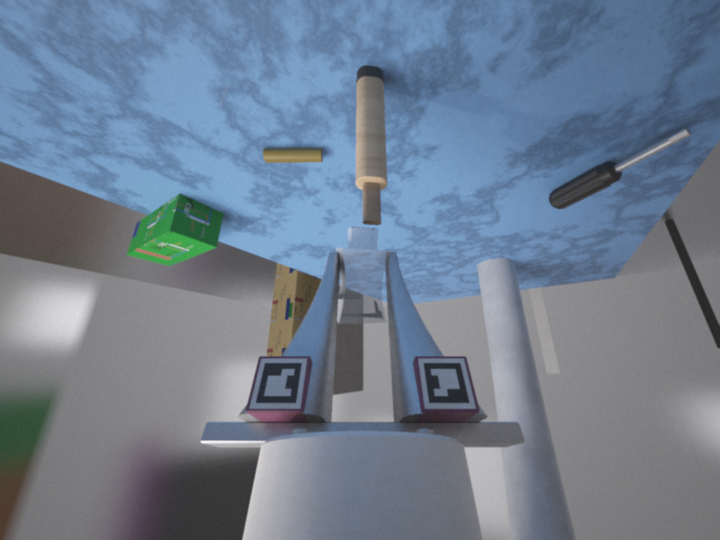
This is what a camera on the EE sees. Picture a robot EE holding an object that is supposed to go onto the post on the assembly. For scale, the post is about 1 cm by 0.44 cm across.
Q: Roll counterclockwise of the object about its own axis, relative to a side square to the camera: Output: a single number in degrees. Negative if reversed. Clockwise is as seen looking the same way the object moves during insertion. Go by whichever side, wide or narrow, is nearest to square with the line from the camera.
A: -14
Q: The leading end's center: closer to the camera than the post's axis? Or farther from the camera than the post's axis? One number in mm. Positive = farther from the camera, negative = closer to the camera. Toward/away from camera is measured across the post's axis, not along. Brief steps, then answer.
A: Leading end at (363, 228), post at (372, 222)
Gap along the axis ≈ 3.3 mm
Pushed straight on, it lands at (363, 222)
Its miss has a component of 0.5 px closer to the camera
Scale that way ≈ 0.94 px/mm
Offset = 0.5 / 0.94 = 0.5 mm
Answer: -0.5
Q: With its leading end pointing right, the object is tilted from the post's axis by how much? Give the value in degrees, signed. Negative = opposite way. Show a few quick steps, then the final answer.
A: Leading end at (363, 228)
30 mm back along its center line: (360, 284)
If it were straight, that would be at (363, 282)
The difference has a component of 3.3 px left
At about 1.94 px/mm, that's 3.3 / 1.94 = 1.7 mm
Its tail end leans asin(1.7 / 30) = 3° that way, so its leading end points right
Answer: 3
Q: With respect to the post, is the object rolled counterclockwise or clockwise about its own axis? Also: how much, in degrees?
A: Clockwise, 8°
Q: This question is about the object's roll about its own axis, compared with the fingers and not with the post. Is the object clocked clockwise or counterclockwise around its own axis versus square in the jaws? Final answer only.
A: Clockwise
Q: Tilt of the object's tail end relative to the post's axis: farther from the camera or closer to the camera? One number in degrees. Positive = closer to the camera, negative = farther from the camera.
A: -24
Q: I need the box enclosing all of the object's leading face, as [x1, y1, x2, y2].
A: [348, 226, 378, 229]
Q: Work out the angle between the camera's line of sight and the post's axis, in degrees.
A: 61°
